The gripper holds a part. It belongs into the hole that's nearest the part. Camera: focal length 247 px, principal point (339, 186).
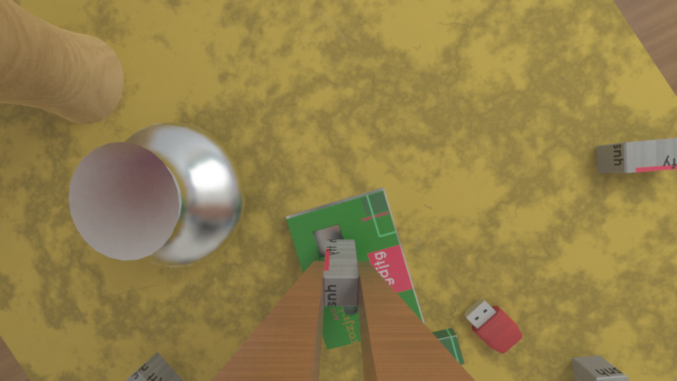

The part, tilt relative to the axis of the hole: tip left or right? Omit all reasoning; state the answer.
left
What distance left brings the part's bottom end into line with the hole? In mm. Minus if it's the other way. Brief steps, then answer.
Tip at (340, 251), hole at (329, 241)
Gap along the axis ≈ 2.2 mm
Pushed straight in, it lands at (340, 250)
Its miss has a component of 13.5 px right
Scale that way ≈ 1.83 px/mm
Offset = 13.5 / 1.83 = 7.4 mm
So: 7.4
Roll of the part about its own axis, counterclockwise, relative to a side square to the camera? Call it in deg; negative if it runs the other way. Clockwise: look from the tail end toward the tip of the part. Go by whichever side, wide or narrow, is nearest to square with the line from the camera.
-1
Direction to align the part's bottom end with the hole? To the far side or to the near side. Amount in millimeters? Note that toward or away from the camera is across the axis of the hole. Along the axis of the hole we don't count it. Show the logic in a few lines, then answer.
Tip at (340, 251), hole at (329, 241)
Gap along the axis ≈ 2.2 mm
Pushed straight in, it lands at (340, 250)
Its miss has a component of 4.1 px to the far side
Scale that way ≈ 1.78 px/mm
Offset = 4.1 / 1.78 = 2.3 mm
So: 2.3 mm to the near side
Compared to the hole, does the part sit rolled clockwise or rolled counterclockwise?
clockwise
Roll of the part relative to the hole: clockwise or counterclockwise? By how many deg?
18 degrees clockwise
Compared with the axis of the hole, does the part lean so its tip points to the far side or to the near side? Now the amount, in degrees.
10 degrees to the near side
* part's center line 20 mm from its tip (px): (340, 274)
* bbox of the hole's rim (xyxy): [312, 224, 346, 258]
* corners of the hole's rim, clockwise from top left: (312, 232), (338, 224), (346, 251), (320, 258)
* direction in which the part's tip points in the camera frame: [-0.01, -0.27, 0.96]
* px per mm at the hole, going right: 1.8
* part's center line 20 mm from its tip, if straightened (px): (336, 265)
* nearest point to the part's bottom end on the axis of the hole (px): (328, 242)
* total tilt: 13 degrees
